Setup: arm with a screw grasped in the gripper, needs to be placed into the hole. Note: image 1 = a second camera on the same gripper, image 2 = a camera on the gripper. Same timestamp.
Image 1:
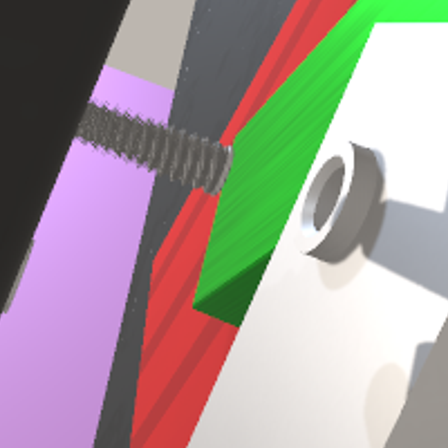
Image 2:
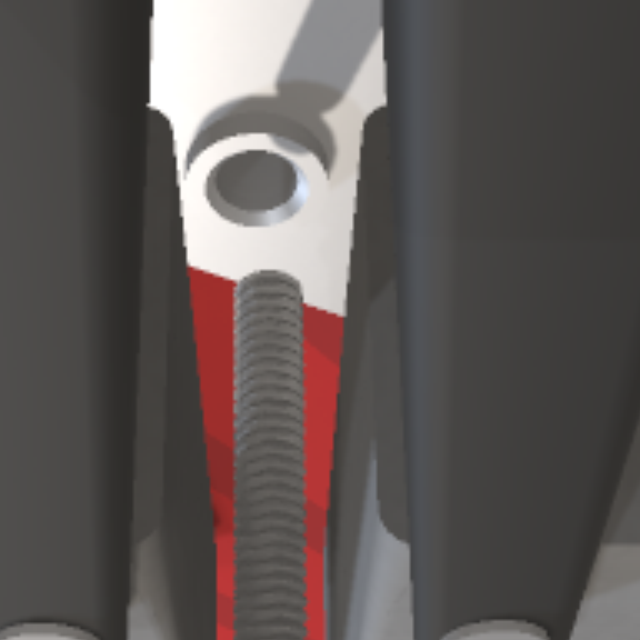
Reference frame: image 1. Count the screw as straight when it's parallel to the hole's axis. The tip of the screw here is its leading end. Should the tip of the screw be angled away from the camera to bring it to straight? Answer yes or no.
yes
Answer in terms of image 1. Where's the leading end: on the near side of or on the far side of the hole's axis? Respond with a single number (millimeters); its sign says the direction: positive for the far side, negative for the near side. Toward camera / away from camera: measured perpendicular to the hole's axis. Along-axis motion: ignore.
0.6
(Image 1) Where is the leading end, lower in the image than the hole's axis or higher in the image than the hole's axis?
lower
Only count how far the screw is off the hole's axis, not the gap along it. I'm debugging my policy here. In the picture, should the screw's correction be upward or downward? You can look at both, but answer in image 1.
Upward
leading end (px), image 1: [224, 171]
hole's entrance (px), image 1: [321, 195]
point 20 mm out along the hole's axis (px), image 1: [138, 126]
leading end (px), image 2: [268, 289]
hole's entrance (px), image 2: [256, 190]
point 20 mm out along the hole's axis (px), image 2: [256, 382]
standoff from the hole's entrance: 9.8 mm
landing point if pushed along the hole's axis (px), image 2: [268, 198]
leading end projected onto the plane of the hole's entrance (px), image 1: [315, 206]
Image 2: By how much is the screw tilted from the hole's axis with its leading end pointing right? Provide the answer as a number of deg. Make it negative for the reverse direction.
0
